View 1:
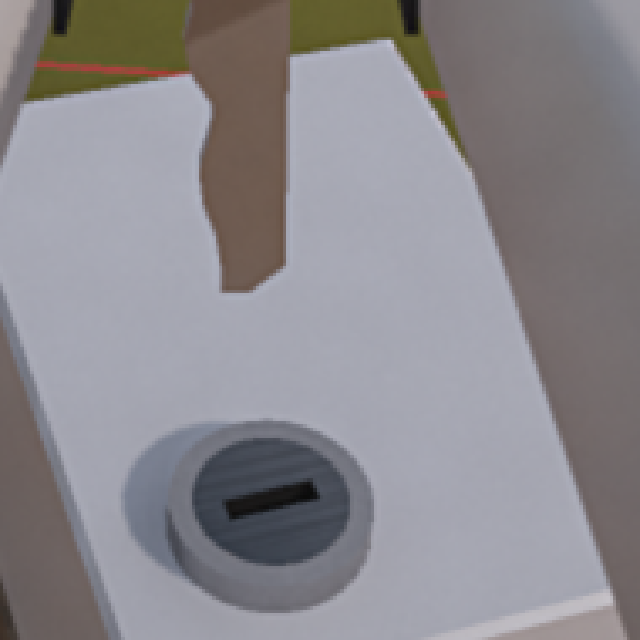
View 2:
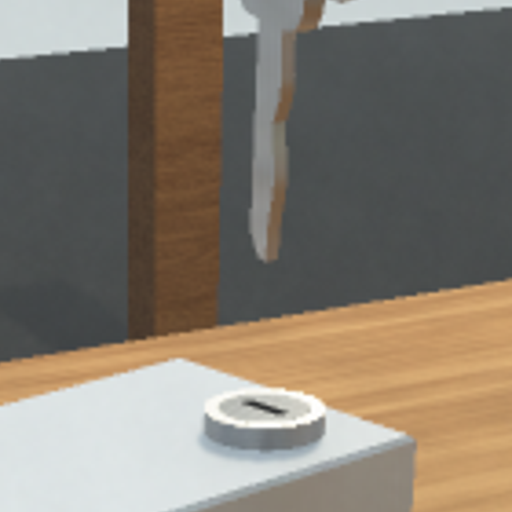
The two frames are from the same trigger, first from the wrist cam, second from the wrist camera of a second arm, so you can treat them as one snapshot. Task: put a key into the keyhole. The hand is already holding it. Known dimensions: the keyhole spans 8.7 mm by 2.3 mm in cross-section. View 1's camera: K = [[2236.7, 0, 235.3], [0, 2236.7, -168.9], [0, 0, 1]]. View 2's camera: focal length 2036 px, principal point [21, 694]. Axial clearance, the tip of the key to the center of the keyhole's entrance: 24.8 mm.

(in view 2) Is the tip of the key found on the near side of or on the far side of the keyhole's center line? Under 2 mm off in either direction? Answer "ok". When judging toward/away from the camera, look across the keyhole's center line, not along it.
Near side

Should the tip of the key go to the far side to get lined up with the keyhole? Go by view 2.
Yes

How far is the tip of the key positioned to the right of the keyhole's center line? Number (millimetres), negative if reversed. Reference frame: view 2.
-0.1

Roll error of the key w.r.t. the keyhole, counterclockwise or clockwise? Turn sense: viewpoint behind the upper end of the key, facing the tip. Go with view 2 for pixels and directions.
Clockwise

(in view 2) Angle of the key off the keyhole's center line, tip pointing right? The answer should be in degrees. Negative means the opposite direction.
-0.7

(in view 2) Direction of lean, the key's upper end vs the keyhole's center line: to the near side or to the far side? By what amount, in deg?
3.1° to the near side

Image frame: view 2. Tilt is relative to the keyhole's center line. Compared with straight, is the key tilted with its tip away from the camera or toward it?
It's tilted with its tip away from the camera.
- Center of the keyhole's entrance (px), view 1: [271, 499]
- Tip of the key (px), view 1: [235, 283]
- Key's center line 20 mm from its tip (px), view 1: [235, 103]
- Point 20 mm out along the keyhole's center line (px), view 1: [286, 345]
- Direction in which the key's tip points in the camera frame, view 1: [0.00, 0.84, 0.55]
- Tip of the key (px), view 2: [268, 258]
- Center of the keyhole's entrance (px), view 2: [264, 407]
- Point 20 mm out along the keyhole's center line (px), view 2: [268, 281]
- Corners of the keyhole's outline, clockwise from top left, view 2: [239, 402], [250, 399], [289, 412], [278, 416]
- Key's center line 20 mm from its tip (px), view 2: [273, 121]
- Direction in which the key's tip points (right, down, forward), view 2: [0.02, 0.87, 0.49]
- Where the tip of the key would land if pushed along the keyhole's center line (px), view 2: [263, 418]
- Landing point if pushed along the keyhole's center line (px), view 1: [221, 477]
